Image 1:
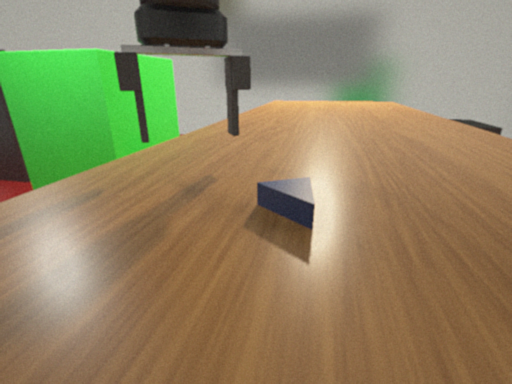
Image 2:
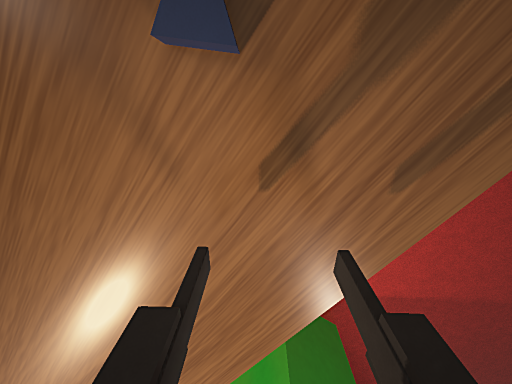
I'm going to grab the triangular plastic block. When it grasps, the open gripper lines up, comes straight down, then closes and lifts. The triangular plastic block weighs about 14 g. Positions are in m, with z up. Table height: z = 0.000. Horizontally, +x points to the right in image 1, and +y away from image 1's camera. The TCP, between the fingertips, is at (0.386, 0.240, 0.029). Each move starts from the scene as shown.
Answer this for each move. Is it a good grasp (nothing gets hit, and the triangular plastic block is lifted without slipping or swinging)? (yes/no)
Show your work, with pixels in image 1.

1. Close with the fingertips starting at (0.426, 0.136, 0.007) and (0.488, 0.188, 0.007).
Open fingertips: (220, 197) and (299, 174)
Their height above the table: 0.007 m
Way in: clear.
Between the pads: nothing. They close 0.004 m to the side of it.
Answer: no

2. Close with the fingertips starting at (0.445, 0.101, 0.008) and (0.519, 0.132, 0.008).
Open fingertips: (245, 219) and (356, 198)
Their height above the table: 0.008 m
Way in: clear.
The fingers overlap it by 0.009 m from their tips.
Width at the pads: 0.019 m
Once gripped, the pads press on it about 25° from head-on.
Weight: about 14 g
Center of mass: (292, 198), 0.015 m horizontally from the middle of where it's gripped
The pads can hold that.
Answer: yes

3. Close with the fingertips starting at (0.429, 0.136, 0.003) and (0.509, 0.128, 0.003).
Open fingertips: (224, 202) and (342, 207)
Their height above the table: 0.003 m
Way in: clear.
The fingers overlap it by 0.014 m from their tips.
Width at the pads: 0.036 m
Once gripped, the pads press on it head-on.
Weight: about 14 g
Center of mass: (292, 198), 0.004 m horizontally from the middle of where it's gripped
The pads can hold that.
Answer: yes

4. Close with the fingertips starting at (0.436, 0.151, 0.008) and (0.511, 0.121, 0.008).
Open fingertips: (236, 188) and (350, 204)
Their height above the table: 0.008 m
Way in: clear.
The fingers overlap it by 0.009 m from their tips.
Width at the pads: 0.039 m
Once gripped, the pads press on it about 5° from head-on.
Weight: about 14 g
Center of mass: (292, 198), 0.005 m horizontally from the middle of where it's gripped
The pads can hold that.
Answer: yes

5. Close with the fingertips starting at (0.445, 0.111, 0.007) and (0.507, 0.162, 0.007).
Open fingertips: (245, 213) and (327, 184)
Their height above the table: 0.007 m
Way in: clear.
The fingers overlap it by 0.010 m from their tips.
Width at the pads: 0.037 m
Once gripped, the pads press on it head-on.
Weight: about 14 g
Center of mass: (292, 198), 0.007 m horizontally from the middle of where it's gripped
The pads can hold that.
Answer: yes

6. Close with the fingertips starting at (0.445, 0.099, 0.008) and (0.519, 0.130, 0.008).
Open fingertips: (245, 221) and (357, 199)
Their height above the table: 0.008 m
Way in: clear.
The fingers overlap it by 0.009 m from their tips.
Width at the pads: 0.018 m
Once gripped, the pads press on it about 25° from head-on.
Weight: about 14 g
Center of mass: (292, 198), 0.017 m horizontally from the middle of where it's gripped
The pads can hold that.
Answer: yes
